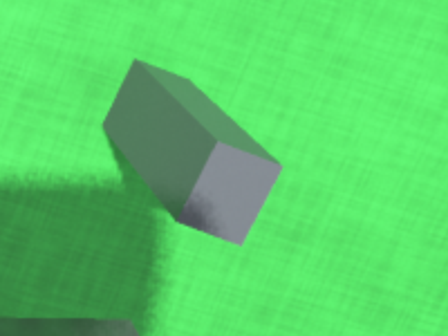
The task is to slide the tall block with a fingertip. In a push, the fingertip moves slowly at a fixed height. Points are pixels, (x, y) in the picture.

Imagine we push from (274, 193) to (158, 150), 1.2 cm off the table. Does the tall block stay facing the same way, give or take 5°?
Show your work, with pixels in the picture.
In the picture, it goes mostly left.
The center of mass is at (183, 143). Projected to the push's height, it's at (158, 116).
The push's line passes below the center of mass.
Pushing left, below the center of mass, turns it clockwise.
Answer: No.
